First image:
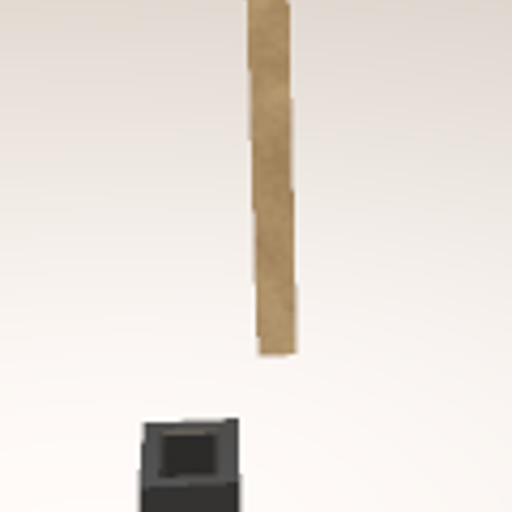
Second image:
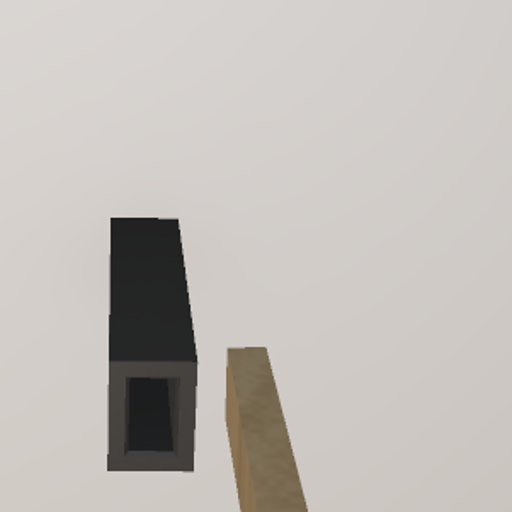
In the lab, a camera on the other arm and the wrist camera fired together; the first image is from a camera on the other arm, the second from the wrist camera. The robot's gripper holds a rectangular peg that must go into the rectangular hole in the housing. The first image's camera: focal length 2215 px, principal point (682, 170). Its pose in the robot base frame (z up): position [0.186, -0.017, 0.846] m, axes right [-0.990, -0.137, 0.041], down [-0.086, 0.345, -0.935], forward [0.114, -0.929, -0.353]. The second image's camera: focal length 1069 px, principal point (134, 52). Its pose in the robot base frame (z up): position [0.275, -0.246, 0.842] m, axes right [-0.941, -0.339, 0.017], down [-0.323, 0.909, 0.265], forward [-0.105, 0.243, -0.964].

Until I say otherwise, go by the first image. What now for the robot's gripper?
Move the rectangular peg 0.008 m left and 0.008 m towards the camera. Then slide it straight in.
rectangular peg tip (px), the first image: (276, 339)
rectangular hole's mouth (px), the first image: (189, 452)
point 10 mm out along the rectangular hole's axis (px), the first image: (185, 352)
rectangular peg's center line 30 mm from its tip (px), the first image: (268, 32)
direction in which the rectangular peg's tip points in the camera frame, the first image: [-0.04, 0.93, 0.35]
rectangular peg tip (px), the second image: (245, 383)
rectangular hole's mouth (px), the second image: (151, 417)
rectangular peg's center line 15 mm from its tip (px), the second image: (268, 492)
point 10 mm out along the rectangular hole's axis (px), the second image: (155, 483)
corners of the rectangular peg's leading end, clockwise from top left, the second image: (227, 347), (266, 347), (263, 418), (225, 418)
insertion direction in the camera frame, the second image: [-0.02, -0.26, 0.96]
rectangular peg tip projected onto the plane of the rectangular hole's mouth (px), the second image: (237, 342)
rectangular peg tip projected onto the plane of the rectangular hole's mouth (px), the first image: (278, 406)
